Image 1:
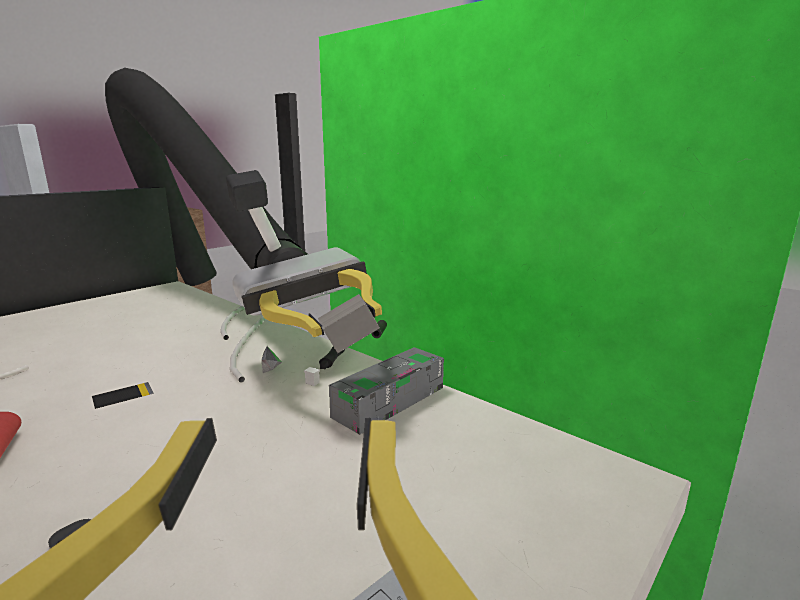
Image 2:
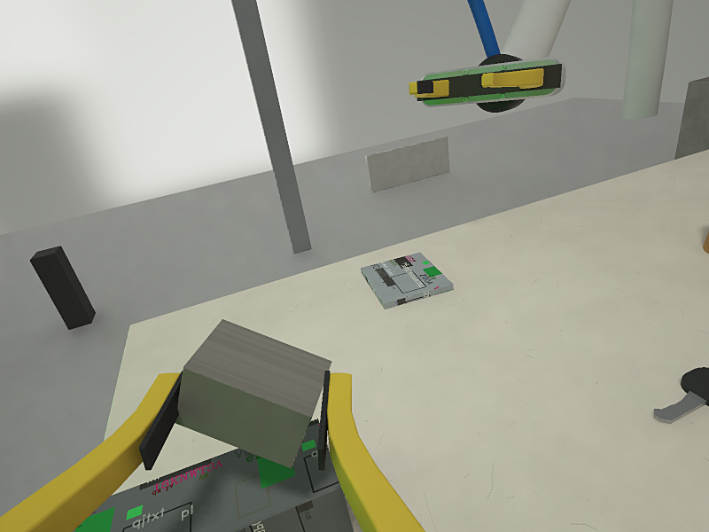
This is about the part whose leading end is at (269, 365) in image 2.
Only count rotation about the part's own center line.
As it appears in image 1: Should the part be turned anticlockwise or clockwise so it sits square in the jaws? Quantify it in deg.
clockwise, 18°
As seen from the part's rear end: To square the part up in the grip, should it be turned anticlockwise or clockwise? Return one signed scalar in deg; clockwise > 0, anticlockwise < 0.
-18
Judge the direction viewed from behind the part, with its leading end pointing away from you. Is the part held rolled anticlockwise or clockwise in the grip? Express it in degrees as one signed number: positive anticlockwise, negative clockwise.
-18
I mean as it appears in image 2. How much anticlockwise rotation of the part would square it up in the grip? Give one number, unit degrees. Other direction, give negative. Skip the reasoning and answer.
18
